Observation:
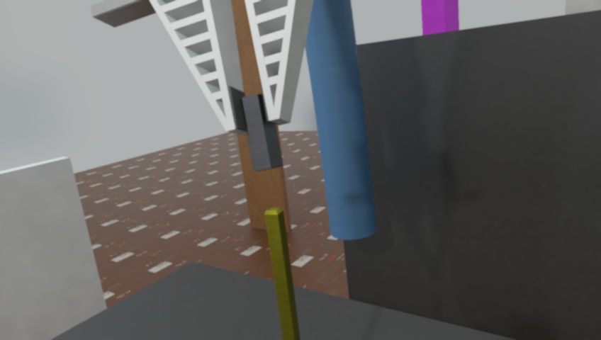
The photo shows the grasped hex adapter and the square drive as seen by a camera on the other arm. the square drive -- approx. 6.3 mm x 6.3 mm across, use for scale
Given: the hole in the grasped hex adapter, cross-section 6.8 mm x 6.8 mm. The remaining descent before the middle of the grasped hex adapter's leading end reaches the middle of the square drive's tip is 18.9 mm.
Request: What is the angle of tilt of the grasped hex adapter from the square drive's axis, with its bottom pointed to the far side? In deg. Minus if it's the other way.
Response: -9

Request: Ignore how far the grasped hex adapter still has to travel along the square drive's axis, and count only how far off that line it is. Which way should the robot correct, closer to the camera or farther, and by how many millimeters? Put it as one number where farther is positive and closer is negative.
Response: +4 mm

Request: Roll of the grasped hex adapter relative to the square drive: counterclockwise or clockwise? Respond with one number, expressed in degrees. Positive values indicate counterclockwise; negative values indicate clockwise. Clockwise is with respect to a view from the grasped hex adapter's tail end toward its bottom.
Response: +8

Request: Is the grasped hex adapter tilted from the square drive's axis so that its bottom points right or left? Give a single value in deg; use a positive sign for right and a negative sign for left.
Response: +3

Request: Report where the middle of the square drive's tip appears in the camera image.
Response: [273, 209]

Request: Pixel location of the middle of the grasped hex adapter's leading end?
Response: [268, 168]

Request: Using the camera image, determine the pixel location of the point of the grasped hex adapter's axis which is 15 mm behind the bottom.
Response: [261, 132]

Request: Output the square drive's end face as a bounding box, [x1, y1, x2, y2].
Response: [265, 207, 281, 211]

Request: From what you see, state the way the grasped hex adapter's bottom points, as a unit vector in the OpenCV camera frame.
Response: [0.18, 0.98, 0.08]

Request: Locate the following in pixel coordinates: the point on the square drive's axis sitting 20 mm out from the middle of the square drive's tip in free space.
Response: [267, 164]

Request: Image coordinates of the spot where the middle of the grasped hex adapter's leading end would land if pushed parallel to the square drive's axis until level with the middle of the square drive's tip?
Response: [274, 211]
